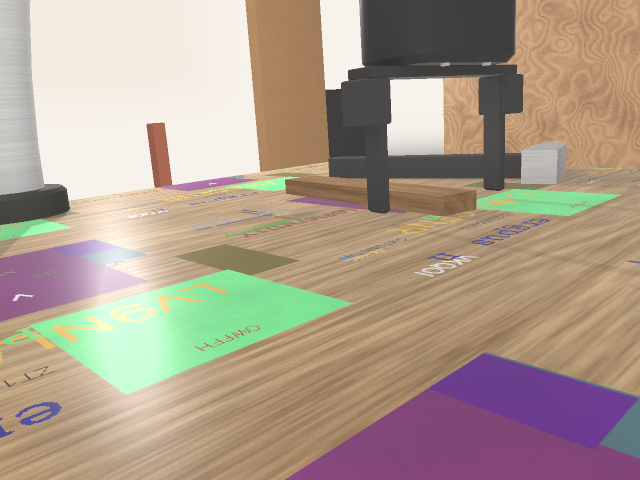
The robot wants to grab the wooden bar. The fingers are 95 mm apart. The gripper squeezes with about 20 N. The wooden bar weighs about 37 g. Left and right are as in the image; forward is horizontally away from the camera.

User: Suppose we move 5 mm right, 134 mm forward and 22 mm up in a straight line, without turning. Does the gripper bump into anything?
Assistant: No.
